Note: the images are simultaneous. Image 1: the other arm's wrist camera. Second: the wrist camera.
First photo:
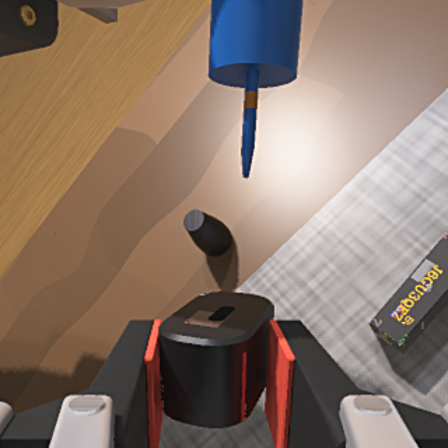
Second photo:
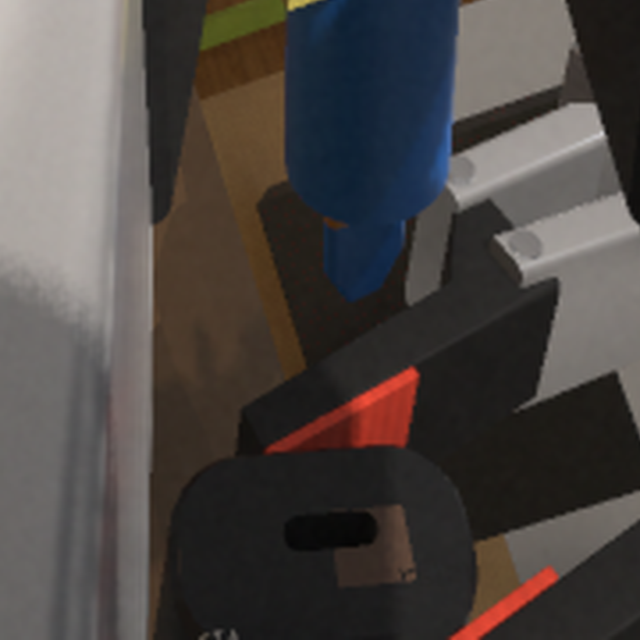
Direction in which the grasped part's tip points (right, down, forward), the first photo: [-0.04, 0.97, 0.23]
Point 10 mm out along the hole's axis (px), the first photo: [222, 268]
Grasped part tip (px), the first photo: [245, 177]
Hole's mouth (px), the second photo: [331, 530]
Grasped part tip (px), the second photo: [363, 290]
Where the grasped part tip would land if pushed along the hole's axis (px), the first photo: [242, 315]

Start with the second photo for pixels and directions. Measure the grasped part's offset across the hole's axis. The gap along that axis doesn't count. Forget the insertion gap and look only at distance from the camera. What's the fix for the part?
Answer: Move it toward the camera.

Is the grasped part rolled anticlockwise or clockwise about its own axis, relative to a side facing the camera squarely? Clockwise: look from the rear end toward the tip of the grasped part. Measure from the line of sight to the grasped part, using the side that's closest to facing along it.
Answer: Anticlockwise
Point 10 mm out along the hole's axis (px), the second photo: [345, 464]
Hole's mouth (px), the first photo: [222, 313]
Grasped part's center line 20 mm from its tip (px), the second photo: [368, 139]

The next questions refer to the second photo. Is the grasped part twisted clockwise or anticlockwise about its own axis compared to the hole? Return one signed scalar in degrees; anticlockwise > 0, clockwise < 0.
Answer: 19

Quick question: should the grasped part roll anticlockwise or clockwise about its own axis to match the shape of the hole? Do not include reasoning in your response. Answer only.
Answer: Clockwise
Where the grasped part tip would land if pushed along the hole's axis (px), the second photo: [323, 485]

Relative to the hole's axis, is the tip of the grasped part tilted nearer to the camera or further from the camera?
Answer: Further
